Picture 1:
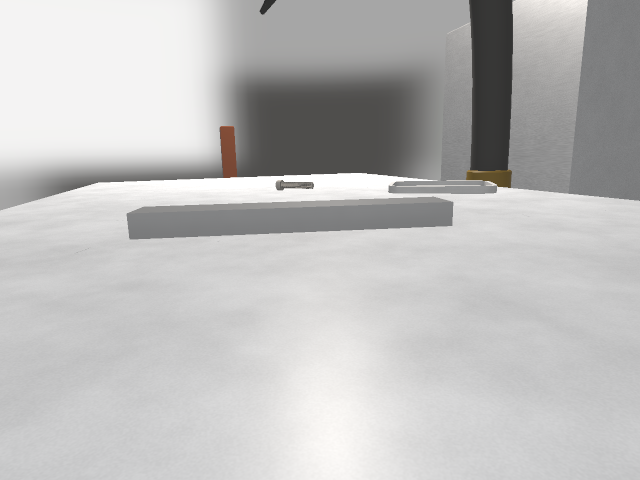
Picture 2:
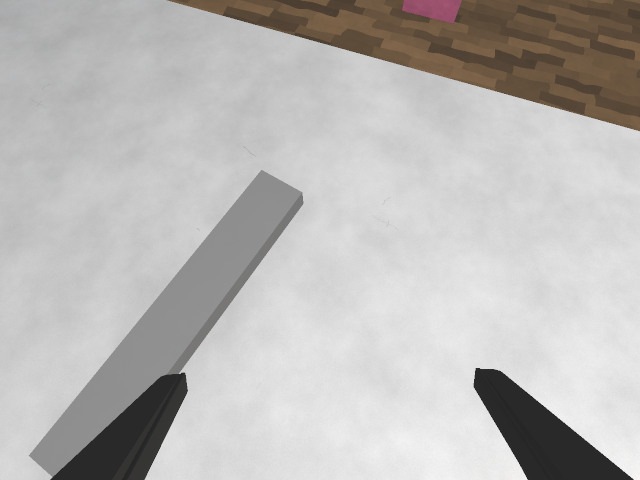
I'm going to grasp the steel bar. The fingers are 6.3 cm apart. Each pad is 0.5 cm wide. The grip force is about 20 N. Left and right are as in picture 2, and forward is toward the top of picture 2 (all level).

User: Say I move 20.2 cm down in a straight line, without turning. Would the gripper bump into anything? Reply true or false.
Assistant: false
